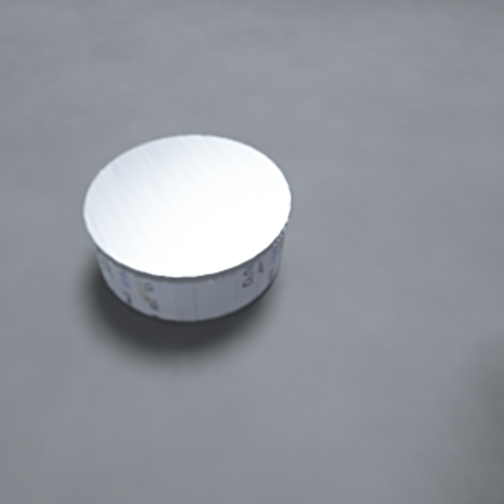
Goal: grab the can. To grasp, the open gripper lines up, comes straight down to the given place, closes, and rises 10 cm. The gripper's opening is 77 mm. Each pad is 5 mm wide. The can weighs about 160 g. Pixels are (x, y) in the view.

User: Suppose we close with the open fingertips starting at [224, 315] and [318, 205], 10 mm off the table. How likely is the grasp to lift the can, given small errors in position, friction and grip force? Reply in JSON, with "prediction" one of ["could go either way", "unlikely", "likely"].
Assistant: {"prediction": "unlikely"}
